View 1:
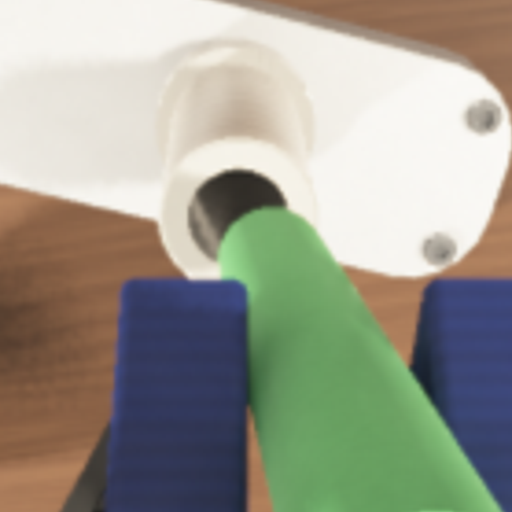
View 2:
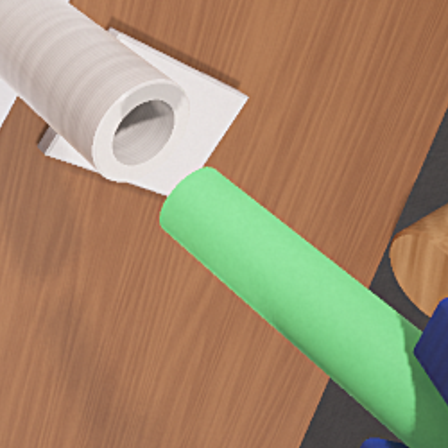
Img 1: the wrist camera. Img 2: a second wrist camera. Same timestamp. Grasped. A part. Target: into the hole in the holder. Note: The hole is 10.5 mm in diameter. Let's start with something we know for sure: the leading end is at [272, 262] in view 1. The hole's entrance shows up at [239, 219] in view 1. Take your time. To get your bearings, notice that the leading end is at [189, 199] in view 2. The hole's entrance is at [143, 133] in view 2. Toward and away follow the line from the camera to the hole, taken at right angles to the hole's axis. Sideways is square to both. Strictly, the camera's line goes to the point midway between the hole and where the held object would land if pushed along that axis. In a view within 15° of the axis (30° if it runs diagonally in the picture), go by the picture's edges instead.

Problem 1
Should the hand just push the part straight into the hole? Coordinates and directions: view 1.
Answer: No. Swing the part's back end 4 deg to the left and 7 deg away from the viewer, pivoting on its leading end. Move the part 3.0 mm to the left and 0.6 mm toward the viewer. Then guide it straight in.
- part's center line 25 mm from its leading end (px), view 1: [301, 331]
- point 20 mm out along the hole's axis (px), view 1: [241, 288]
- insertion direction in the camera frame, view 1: [-0.02, -0.48, 0.88]
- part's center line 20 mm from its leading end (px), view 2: [310, 300]
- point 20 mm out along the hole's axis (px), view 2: [240, 214]
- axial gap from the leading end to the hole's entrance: 12.1 mm
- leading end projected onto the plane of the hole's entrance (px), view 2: [135, 151]
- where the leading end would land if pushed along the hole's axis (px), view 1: [268, 222]
